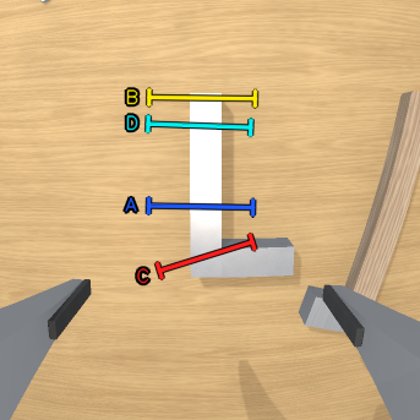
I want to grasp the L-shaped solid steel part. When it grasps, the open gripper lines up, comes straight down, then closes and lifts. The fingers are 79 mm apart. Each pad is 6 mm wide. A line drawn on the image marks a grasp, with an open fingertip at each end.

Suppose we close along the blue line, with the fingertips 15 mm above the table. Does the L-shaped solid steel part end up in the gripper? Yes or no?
Yes
